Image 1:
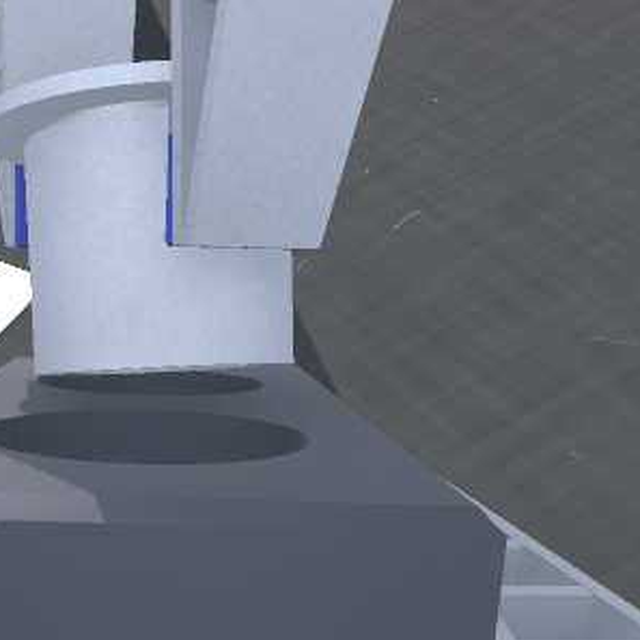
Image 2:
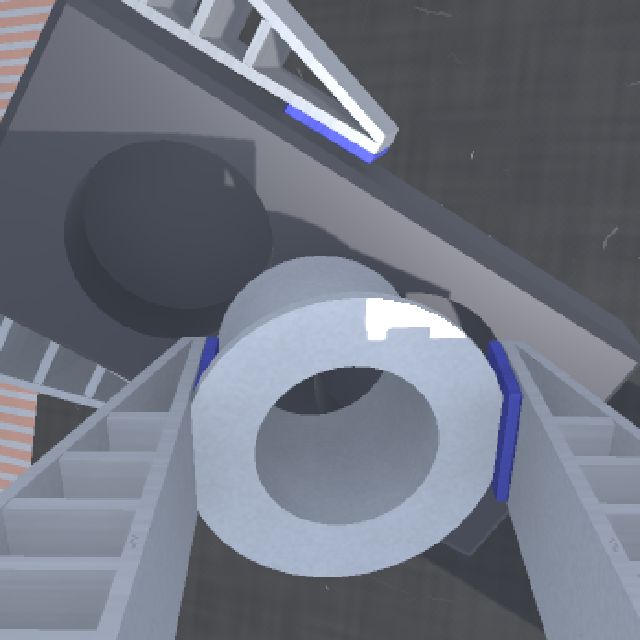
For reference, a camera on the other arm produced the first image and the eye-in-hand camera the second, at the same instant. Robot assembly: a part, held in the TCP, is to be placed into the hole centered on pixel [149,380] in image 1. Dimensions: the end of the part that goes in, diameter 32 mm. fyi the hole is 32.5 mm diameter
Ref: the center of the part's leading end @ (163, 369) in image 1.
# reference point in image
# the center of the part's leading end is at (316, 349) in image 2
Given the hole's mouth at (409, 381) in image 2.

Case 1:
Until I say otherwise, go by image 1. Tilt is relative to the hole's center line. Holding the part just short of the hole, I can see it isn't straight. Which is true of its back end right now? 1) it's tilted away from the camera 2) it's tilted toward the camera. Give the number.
1

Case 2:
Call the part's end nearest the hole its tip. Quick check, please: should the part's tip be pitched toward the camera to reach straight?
No

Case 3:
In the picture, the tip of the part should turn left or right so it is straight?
left

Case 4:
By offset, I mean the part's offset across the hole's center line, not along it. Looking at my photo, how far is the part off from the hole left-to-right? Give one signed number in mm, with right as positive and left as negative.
+1.7 mm

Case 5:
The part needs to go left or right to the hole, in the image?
Left

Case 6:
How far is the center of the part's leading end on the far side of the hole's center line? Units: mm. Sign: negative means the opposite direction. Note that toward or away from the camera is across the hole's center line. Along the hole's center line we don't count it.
-17.6

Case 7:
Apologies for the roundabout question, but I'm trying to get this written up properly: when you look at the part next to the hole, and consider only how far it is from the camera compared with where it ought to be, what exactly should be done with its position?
Move it farther from the camera
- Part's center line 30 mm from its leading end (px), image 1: (154, 119)
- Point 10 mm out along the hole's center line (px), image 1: (151, 308)
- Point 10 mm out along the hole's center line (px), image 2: (415, 411)
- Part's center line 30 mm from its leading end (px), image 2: (347, 448)
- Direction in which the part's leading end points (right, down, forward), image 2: [-0.16, -0.46, 0.87]
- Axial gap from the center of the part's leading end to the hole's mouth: 3.4 mm
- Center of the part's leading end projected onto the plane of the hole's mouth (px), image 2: (316, 340)
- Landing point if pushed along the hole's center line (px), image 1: (162, 396)

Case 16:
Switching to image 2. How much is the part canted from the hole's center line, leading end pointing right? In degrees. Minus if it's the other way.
-8
